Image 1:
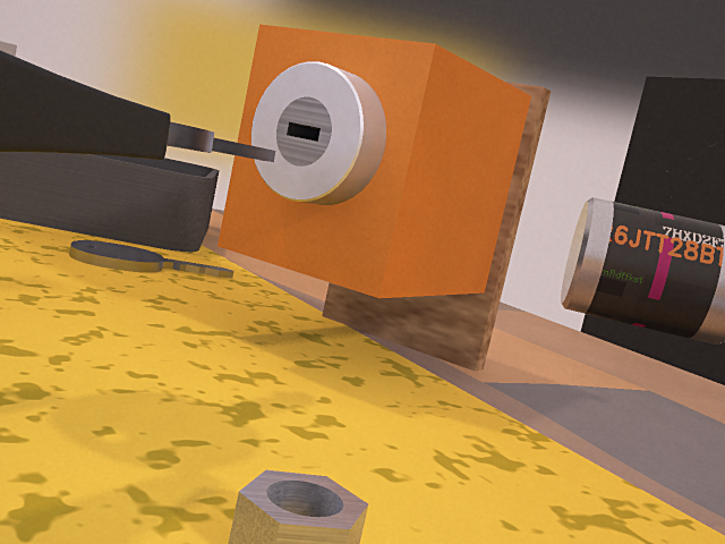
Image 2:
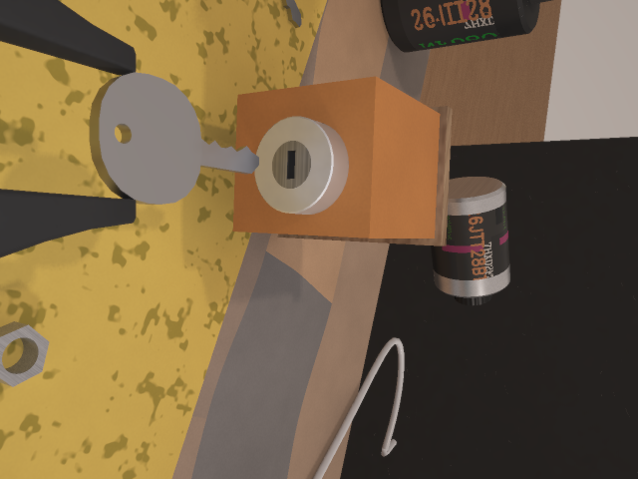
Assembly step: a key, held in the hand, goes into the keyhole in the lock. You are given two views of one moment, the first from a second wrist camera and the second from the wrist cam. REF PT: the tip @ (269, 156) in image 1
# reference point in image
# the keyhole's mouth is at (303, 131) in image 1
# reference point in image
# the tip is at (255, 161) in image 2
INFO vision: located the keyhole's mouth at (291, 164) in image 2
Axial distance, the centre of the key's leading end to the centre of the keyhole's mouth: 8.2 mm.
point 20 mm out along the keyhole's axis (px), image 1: (233, 113)
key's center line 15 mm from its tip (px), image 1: (213, 144)
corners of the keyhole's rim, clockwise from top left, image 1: (289, 122), (320, 128), (318, 141), (286, 135)
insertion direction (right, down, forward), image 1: [0.54, 0.00, 0.84]
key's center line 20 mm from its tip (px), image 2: (202, 150)
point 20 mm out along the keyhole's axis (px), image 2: (244, 155)
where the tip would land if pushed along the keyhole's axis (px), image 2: (274, 165)
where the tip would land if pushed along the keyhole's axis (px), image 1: (296, 161)
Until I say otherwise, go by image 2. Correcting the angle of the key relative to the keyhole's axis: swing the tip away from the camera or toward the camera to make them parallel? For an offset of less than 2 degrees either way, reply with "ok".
ok
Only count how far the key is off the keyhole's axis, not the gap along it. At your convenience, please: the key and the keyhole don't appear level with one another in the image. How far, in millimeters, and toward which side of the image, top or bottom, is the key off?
Toward the bottom, 1.0 mm
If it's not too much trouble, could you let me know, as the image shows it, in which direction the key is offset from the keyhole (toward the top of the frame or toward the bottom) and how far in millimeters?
Toward the bottom of the frame, 1.0 mm
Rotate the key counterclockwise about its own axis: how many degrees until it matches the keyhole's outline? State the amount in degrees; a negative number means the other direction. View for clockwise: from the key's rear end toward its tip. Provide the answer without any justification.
-3
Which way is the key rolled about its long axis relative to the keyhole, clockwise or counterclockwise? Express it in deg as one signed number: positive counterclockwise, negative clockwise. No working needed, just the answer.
3
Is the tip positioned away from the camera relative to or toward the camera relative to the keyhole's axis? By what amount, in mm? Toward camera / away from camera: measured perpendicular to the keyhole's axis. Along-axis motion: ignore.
5.8 mm away
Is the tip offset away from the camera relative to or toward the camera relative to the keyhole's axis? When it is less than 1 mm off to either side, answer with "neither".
away
